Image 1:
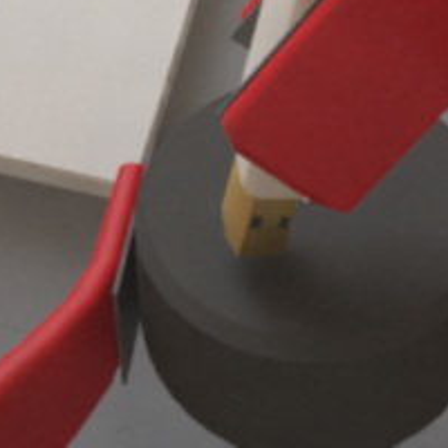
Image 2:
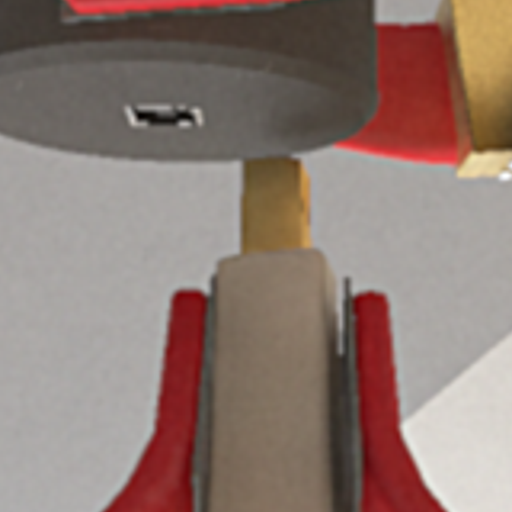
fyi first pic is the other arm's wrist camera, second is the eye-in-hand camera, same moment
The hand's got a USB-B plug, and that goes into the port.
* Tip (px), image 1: (255, 232)
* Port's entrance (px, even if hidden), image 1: (326, 177)
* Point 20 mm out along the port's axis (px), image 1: (328, 58)
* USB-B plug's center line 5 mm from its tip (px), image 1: (264, 202)
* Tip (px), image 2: (277, 169)
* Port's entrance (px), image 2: (164, 116)
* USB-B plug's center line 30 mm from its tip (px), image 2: (277, 443)
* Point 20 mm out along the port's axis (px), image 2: (150, 301)
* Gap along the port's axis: 4.0 mm
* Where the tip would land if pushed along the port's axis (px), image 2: (278, 136)
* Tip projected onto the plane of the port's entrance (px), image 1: (255, 258)
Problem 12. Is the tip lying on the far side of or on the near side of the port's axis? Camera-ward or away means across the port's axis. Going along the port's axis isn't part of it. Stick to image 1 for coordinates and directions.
Near side
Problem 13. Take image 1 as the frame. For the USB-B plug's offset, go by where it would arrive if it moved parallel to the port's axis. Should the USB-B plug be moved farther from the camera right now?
Yes
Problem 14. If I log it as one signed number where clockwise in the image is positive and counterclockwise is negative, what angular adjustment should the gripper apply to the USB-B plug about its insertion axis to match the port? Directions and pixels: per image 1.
13°
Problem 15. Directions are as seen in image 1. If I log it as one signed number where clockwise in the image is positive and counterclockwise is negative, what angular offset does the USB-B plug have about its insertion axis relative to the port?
-13°
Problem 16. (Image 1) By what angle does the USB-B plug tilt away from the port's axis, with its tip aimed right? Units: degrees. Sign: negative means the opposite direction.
-14
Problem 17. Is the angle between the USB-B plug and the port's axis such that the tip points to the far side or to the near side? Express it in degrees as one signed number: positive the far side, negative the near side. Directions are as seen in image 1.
+2
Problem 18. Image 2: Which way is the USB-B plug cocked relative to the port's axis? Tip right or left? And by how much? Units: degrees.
Left, 1°
